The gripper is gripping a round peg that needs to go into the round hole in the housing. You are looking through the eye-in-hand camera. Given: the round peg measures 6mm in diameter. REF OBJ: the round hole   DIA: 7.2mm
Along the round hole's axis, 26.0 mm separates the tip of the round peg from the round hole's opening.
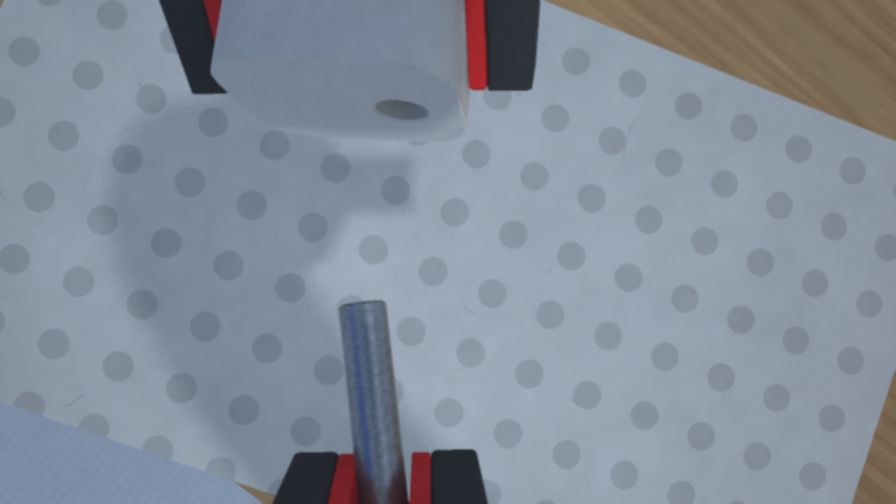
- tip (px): (362,302)
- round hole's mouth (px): (401,112)
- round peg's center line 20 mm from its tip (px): (379,465)
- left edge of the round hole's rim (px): (375,108)
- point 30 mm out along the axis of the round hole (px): (375,336)
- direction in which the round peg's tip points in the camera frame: [-0.12, -0.98, 0.12]
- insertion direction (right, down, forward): [0.10, -0.98, 0.16]
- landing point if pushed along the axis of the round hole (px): (386,106)
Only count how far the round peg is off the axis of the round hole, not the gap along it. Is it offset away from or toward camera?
Toward
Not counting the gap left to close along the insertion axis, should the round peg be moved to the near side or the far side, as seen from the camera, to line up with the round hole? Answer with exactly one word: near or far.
far
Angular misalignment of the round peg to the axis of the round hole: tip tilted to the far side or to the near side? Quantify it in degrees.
near side, 1 deg
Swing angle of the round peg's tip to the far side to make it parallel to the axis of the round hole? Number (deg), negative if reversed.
1
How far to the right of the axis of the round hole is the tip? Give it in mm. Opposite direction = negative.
-2.1
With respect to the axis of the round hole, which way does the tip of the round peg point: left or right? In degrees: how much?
left, 13 deg
